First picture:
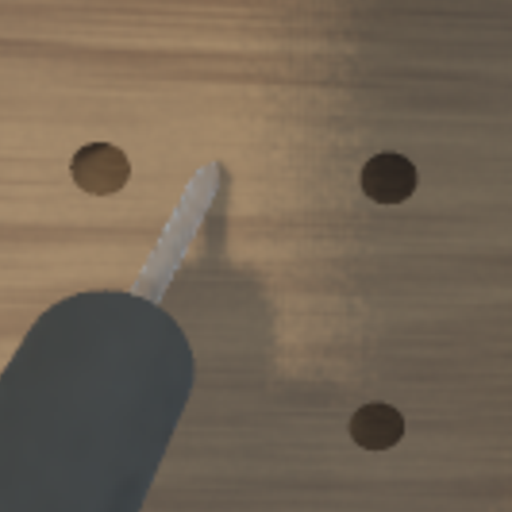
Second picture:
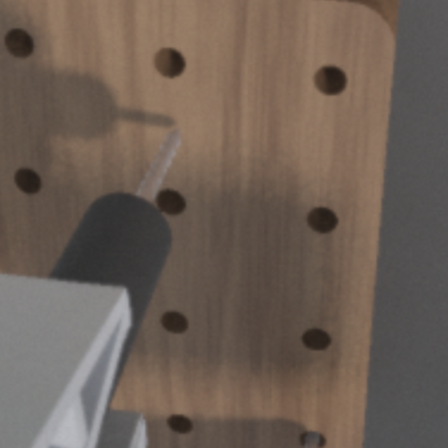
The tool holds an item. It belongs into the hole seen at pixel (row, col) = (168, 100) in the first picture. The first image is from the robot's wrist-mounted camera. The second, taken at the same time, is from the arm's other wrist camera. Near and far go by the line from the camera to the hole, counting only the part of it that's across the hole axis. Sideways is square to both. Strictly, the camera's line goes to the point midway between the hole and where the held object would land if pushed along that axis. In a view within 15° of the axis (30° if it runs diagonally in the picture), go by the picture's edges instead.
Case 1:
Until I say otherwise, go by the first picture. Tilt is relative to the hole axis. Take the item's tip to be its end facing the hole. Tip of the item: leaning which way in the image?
Right
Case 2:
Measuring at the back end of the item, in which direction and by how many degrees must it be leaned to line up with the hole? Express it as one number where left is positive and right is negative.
-2.5°
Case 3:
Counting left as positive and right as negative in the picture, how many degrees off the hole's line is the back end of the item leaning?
2.5°
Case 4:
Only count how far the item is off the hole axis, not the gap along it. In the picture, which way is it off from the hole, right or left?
right
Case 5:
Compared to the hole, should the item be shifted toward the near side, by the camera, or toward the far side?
Toward the far side, 4.7 mm.
